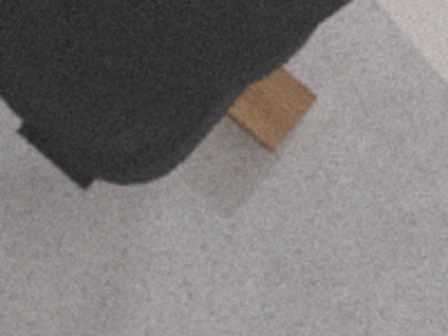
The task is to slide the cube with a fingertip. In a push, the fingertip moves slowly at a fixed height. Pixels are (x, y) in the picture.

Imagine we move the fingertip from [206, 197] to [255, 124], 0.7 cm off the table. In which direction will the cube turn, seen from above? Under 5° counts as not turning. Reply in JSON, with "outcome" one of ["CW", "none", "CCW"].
{"outcome": "none"}
